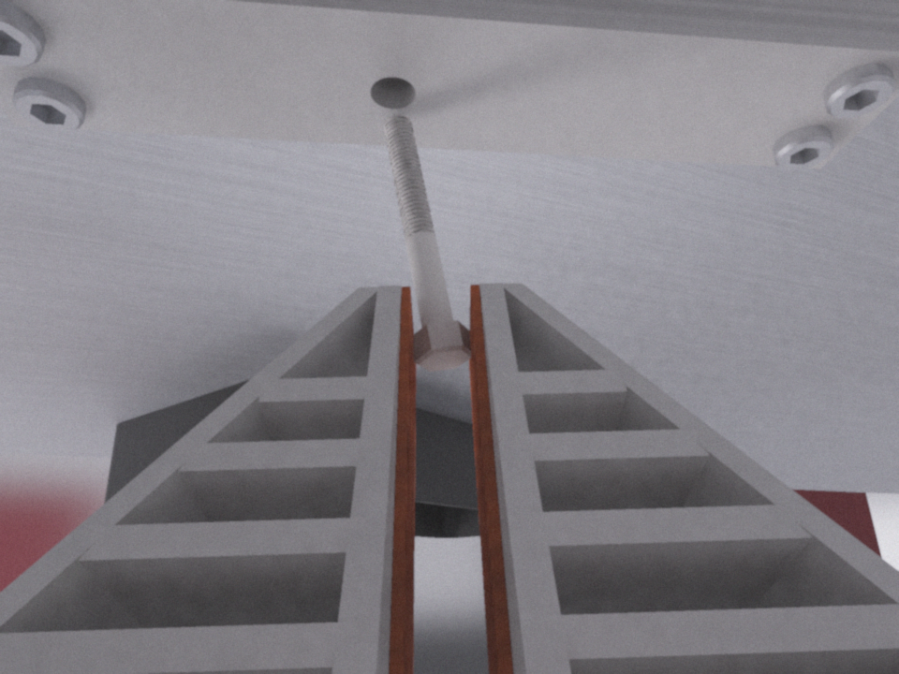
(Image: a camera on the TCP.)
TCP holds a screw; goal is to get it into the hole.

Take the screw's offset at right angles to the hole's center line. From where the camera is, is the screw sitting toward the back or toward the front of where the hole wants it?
back
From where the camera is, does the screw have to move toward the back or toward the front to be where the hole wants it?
front
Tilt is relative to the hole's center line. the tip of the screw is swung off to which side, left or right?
left
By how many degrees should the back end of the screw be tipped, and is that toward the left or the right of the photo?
9°, toward the left.
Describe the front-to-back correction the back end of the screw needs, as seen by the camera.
Leaning away from the camera
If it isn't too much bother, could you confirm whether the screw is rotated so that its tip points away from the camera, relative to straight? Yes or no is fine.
Yes
